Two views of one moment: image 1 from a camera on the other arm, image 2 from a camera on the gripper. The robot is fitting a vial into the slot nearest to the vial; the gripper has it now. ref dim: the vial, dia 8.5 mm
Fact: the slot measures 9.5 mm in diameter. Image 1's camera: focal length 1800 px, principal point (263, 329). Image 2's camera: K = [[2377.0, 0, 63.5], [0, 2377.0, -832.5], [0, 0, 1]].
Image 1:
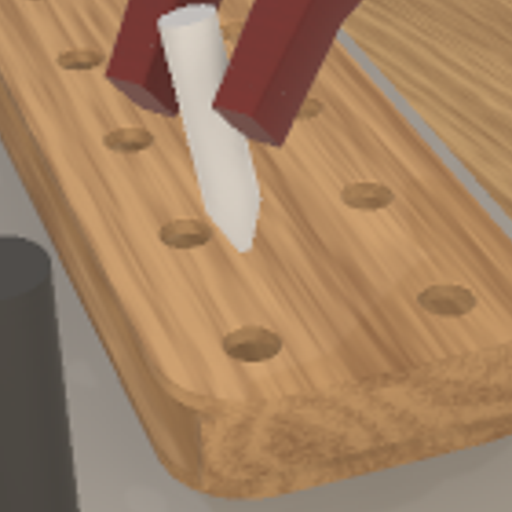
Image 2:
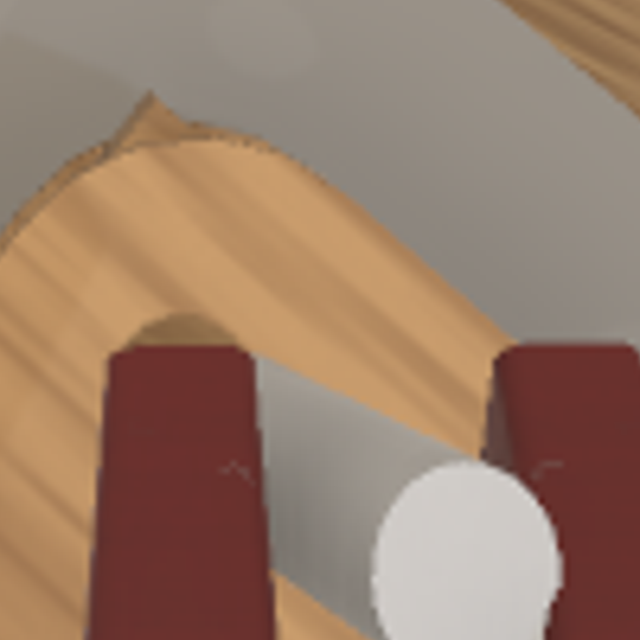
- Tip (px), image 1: (244, 248)
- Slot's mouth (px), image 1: (252, 343)
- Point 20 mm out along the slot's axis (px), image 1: (250, 239)
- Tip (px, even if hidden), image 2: (198, 414)
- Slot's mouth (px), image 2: (182, 398)
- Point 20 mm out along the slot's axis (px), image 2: (200, 456)
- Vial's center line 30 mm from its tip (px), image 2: (395, 532)
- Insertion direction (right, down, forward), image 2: [0.00, 0.33, 0.95]
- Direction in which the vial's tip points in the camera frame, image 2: [-0.25, 0.30, 0.92]
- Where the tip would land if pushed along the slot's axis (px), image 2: (180, 363)
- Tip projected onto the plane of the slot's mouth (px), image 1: (246, 349)
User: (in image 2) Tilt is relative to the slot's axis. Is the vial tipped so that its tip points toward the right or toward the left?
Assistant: Its tip points toward the left.
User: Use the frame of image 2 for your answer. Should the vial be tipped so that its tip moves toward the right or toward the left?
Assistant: Its tip should move toward the right.
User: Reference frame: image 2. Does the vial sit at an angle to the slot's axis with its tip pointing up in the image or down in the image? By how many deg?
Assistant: Up, 0.7°
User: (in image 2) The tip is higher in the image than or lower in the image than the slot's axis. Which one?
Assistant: Higher
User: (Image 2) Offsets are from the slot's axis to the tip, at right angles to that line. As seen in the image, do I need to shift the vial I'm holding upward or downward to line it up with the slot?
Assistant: downward
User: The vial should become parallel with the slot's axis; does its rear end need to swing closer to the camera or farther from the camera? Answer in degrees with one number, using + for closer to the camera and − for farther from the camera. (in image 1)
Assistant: +7.9
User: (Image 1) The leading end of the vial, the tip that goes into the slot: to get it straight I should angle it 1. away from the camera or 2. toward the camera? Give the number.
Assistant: 1
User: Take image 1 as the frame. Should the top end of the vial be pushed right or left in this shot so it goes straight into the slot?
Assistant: Right.
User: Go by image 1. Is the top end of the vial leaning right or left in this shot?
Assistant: Left.
